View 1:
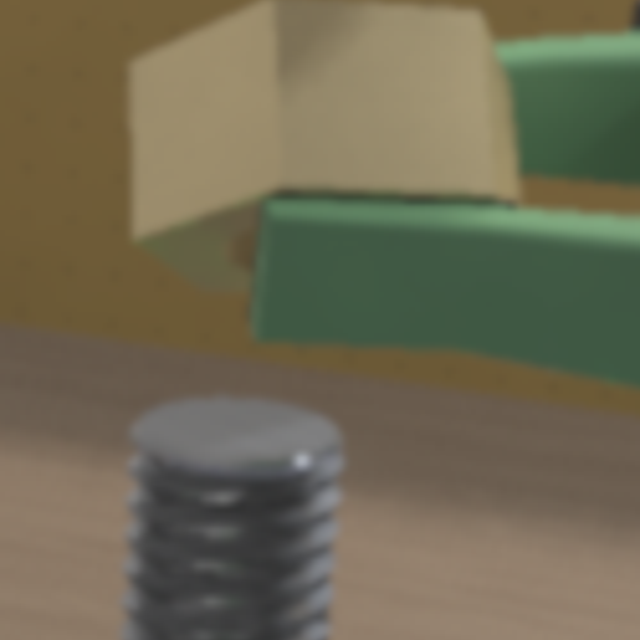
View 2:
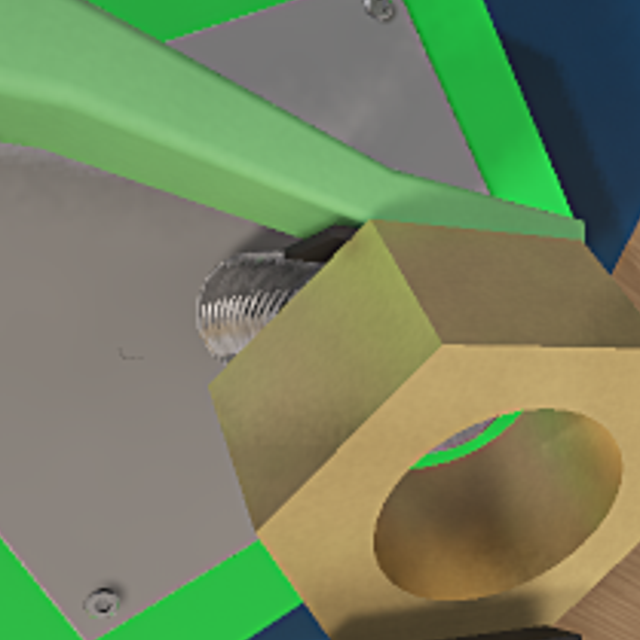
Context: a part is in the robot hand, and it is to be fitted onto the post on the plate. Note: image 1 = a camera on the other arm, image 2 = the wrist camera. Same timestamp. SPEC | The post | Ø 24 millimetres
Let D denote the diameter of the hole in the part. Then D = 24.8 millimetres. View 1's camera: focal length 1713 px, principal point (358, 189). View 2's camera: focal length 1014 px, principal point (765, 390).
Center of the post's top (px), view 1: (238, 427)
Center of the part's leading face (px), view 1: (336, 247)
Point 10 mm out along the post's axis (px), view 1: (244, 339)
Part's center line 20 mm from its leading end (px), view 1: (326, 76)
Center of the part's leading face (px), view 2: (436, 382)
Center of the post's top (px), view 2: (439, 366)
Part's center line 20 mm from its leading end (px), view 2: (504, 506)
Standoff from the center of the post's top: 20.5 mm
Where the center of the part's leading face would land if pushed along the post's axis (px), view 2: (366, 358)
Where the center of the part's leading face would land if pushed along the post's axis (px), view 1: (323, 428)

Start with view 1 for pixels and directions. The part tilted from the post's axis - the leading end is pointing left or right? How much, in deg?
Right, 7°

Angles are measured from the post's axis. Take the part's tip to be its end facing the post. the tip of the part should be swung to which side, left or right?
left

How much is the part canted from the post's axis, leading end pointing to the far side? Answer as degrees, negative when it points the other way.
-28

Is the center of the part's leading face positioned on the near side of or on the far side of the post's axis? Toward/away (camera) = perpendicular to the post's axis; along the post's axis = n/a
Far side

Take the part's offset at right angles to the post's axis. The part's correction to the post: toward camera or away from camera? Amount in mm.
Toward camera, 1.6 mm.
